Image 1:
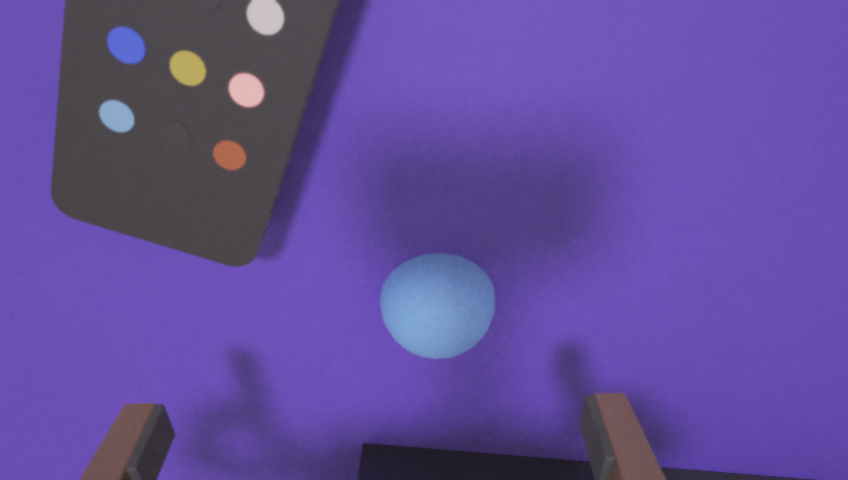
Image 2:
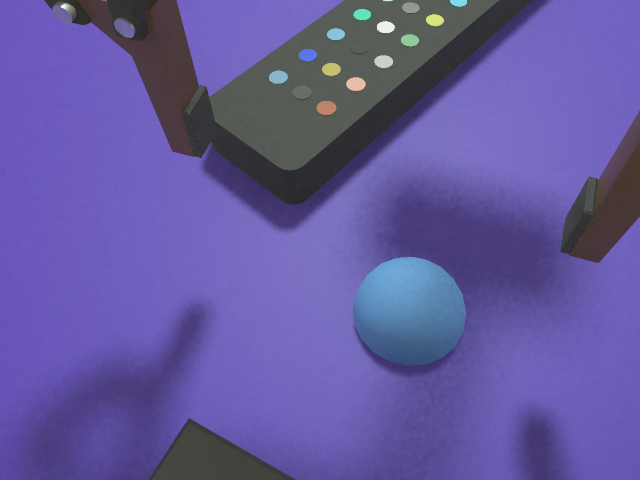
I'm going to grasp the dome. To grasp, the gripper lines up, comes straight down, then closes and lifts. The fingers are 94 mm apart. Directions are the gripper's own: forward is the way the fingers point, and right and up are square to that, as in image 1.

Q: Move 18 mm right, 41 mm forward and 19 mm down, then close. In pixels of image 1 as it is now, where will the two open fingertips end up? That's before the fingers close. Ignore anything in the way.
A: (290, 349) and (597, 343)

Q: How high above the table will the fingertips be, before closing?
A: 8 mm

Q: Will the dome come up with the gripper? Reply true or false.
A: false

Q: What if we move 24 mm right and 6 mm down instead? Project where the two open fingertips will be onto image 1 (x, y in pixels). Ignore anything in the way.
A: (278, 431) and (677, 423)

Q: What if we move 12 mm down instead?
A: (183, 451) and (574, 442)

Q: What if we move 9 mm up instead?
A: (160, 391) and (587, 382)
